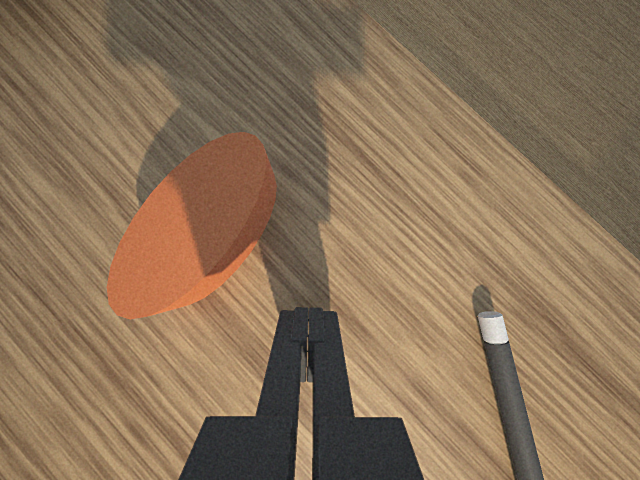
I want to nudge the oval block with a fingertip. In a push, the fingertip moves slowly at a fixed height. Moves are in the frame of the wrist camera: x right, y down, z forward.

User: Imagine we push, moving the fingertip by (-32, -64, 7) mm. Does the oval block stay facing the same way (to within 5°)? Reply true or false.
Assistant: false
